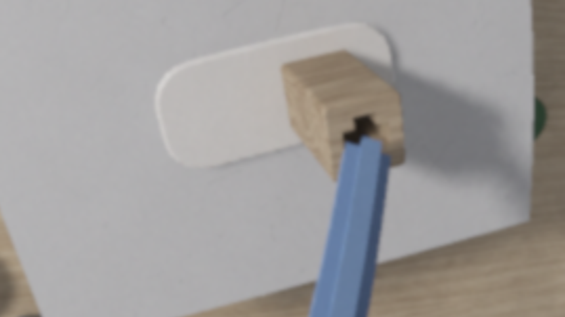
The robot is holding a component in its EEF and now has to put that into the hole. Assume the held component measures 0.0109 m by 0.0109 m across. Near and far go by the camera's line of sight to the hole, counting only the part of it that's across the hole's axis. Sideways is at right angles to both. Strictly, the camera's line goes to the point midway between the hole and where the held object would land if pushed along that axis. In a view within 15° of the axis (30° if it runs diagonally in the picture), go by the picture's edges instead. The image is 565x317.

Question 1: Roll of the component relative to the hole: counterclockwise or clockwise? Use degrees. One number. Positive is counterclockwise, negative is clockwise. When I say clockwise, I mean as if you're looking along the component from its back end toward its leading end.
-17
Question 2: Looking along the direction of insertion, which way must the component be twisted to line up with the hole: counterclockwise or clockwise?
counterclockwise
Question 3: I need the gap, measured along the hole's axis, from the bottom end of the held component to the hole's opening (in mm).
7 mm
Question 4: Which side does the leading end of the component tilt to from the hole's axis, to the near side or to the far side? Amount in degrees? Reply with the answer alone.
Far side, 6 degrees
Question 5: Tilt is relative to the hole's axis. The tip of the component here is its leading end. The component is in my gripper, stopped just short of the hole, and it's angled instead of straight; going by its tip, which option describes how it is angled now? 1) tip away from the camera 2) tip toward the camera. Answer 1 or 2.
1
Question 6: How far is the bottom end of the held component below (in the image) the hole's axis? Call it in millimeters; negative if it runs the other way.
3
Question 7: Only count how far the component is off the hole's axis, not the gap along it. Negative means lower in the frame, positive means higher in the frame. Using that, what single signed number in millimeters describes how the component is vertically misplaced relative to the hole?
-3 mm
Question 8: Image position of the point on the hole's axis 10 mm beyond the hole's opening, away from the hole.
[383, 155]
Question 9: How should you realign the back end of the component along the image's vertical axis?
Tilt it up
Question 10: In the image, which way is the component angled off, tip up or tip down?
Tip up
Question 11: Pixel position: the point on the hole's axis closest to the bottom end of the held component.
[378, 150]
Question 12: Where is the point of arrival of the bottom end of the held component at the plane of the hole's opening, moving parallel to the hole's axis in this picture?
[355, 141]
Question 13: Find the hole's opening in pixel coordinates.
[366, 137]
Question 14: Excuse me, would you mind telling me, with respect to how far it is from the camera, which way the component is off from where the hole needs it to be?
Too near the camera
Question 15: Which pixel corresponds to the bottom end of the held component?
[366, 154]
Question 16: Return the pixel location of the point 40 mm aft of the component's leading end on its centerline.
[343, 289]
